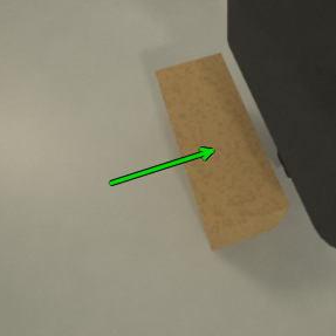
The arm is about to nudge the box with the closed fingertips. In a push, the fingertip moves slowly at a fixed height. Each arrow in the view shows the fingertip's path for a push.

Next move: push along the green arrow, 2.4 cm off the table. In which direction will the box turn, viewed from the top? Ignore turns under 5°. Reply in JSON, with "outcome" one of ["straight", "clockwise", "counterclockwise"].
{"outcome": "straight"}

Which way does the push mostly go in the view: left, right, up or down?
right

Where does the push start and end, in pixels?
From (111, 183) to (211, 151)
